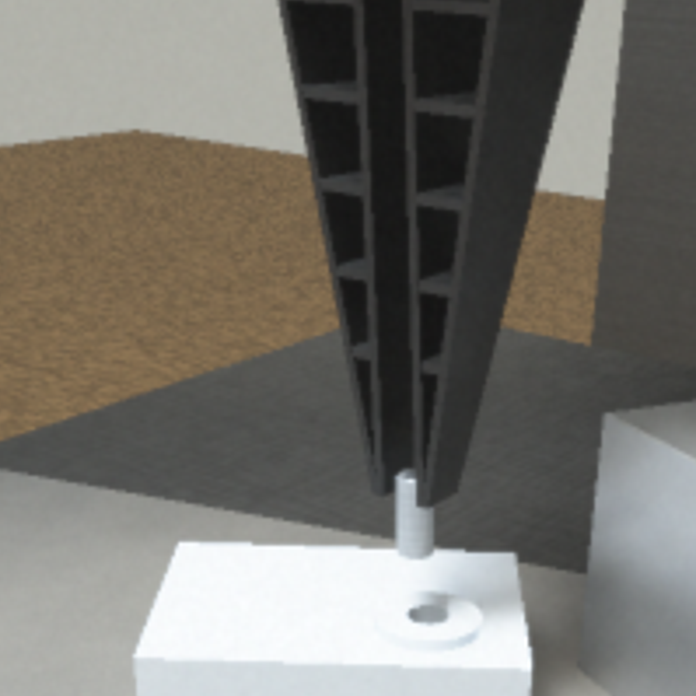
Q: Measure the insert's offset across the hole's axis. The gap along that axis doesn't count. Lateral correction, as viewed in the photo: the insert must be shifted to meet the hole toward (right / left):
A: Right
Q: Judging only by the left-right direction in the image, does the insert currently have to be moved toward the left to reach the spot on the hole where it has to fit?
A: No
